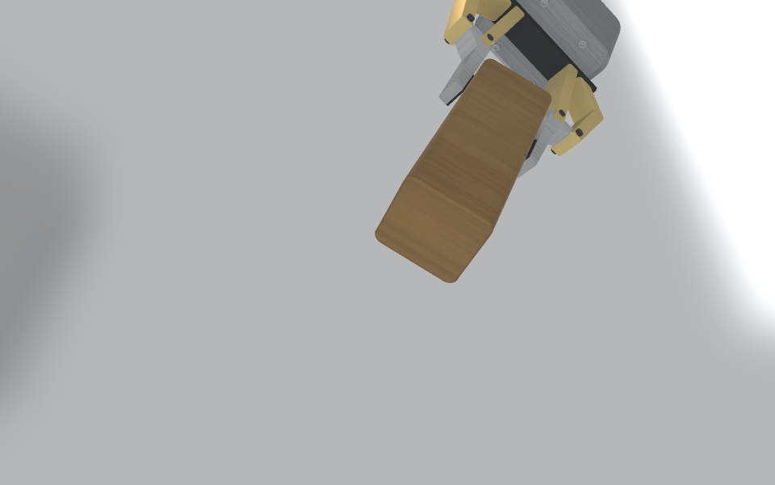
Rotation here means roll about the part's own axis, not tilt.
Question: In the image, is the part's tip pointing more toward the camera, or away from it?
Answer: Toward
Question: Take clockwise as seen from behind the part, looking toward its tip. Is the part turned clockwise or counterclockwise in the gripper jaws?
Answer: Clockwise
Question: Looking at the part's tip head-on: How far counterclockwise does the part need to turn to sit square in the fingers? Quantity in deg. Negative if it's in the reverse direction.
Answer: -16
